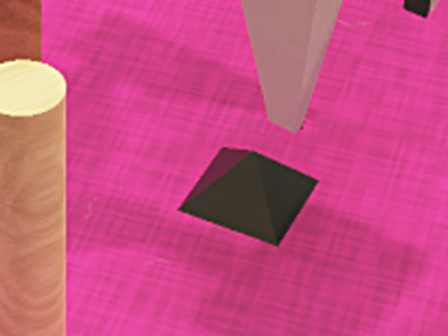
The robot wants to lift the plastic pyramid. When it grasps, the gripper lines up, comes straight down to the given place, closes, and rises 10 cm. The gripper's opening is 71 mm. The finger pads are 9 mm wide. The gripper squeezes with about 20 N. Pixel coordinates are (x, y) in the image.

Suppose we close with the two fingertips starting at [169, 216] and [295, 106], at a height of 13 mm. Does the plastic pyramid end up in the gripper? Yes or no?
No
